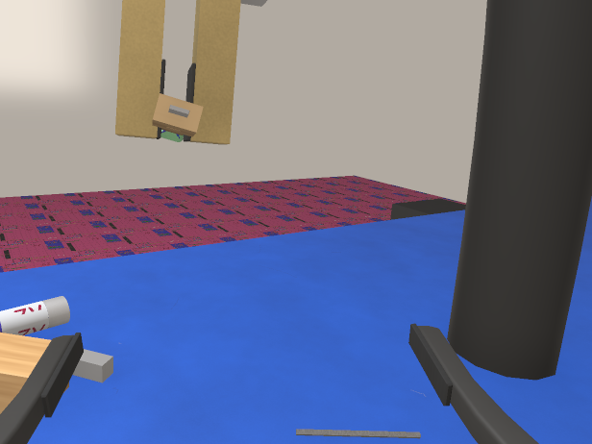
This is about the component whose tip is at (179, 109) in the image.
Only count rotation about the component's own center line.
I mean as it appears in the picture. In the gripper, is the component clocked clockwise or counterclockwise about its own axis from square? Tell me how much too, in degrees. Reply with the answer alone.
Clockwise, 11.4°

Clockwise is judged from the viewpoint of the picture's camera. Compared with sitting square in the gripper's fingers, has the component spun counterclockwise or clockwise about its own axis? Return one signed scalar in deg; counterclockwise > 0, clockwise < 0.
-11.4

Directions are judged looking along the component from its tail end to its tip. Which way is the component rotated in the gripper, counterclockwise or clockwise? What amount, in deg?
Counterclockwise, 11.4°

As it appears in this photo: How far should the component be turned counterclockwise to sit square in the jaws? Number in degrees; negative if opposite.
11.4
